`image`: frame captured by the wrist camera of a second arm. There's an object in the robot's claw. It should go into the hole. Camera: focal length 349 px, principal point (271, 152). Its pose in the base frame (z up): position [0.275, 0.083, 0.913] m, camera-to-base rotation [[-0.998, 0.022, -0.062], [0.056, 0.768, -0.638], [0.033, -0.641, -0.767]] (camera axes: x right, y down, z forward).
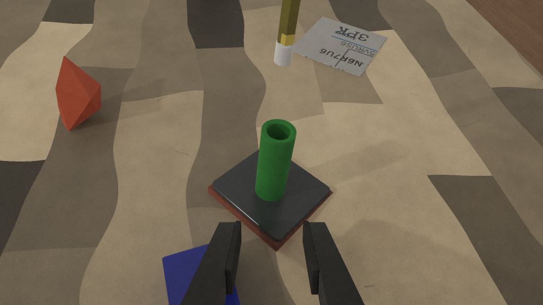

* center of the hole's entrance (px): (279, 130)
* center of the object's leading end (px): (282, 63)
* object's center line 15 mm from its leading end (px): (287, 29)
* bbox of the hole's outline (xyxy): [266, 122, 291, 138]
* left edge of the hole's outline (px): (267, 128)
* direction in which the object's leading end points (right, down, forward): [-0.10, 0.64, 0.76]
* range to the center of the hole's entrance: 15.5 cm
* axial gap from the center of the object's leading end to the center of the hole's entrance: 26.9 mm
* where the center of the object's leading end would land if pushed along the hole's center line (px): (275, 113)
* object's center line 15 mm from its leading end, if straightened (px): (287, 28)
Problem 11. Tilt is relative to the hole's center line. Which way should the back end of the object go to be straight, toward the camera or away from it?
Away from the camera, by 4°.
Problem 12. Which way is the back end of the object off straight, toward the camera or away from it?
Toward the camera, by 4°.
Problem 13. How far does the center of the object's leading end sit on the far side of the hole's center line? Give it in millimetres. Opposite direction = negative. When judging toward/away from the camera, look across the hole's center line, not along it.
11.3
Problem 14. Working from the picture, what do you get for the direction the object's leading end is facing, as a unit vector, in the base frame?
[0.07, 0.01, -1.00]
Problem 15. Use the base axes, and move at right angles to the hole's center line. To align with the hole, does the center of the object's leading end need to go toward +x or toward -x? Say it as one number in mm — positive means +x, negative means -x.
-0.9
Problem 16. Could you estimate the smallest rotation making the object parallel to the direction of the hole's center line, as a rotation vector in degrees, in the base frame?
[4, 0, 0]
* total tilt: 4 degrees
